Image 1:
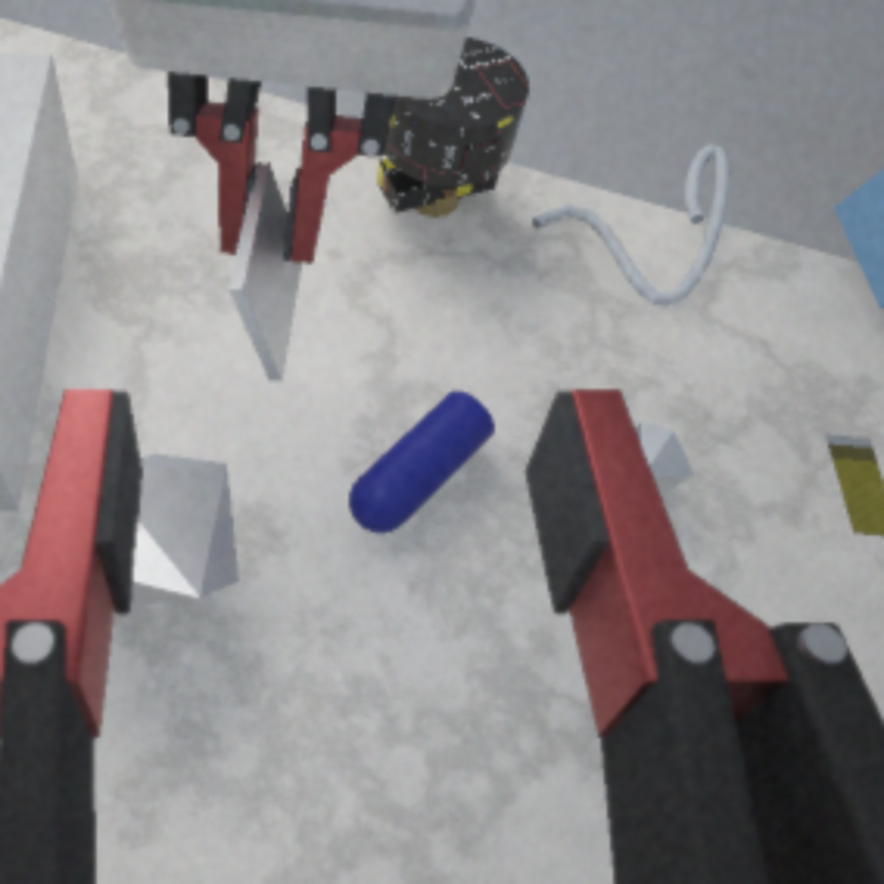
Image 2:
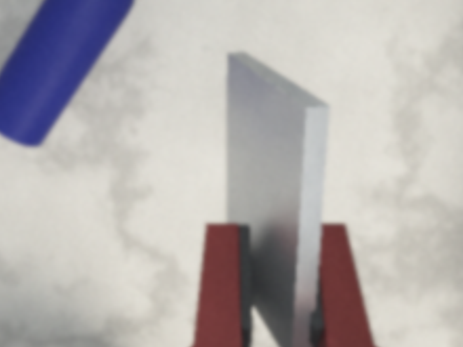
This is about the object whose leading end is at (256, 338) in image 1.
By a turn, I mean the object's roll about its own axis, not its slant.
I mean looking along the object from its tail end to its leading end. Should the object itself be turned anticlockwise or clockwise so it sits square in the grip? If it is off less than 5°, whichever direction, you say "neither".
anticlockwise
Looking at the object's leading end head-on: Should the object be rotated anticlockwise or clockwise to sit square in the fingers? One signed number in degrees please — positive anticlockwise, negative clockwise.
-17
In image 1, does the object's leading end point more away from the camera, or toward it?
toward
